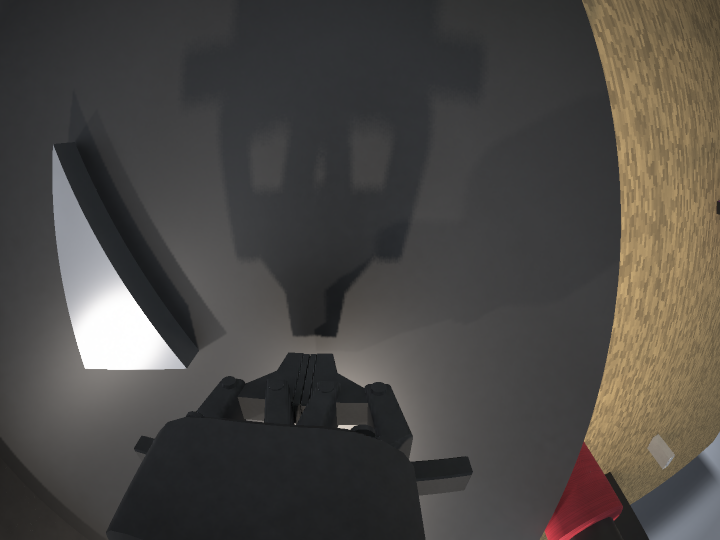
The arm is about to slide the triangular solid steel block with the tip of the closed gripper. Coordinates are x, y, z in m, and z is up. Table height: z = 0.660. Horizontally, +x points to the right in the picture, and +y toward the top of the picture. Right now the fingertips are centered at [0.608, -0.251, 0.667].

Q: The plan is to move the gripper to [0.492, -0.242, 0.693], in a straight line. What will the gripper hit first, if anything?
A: Nothing
